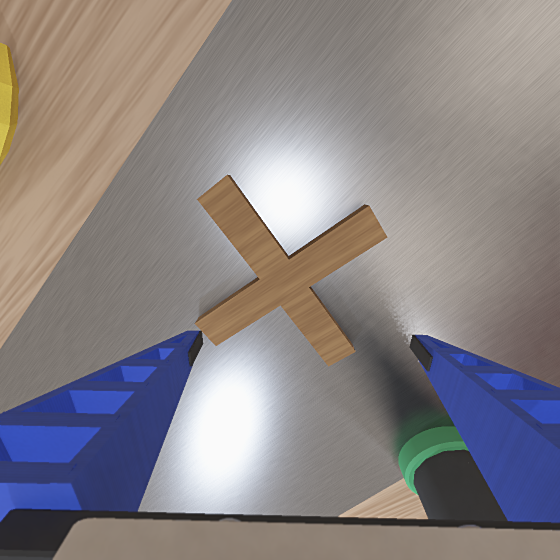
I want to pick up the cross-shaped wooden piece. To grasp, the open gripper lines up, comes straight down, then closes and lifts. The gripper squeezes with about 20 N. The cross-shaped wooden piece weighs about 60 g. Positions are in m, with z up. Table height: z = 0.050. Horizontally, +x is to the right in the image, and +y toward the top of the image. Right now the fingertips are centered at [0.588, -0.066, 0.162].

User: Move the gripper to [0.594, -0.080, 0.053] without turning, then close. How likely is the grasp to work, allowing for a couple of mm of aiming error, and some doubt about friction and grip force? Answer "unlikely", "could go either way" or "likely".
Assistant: could go either way

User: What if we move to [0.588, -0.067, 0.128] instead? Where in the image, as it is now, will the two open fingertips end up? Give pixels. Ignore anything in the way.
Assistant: [221, 301] and [381, 304]

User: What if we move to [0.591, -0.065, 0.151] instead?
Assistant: [215, 320] and [405, 324]

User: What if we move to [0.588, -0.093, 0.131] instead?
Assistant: [223, 347] and [377, 350]

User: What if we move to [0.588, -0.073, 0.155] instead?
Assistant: [209, 339] and [400, 343]

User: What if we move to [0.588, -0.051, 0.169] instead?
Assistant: [193, 311] and [425, 316]

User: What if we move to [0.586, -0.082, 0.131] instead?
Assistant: [218, 330] and [375, 333]

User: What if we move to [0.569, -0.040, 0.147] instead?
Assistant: [162, 264] and [360, 268]
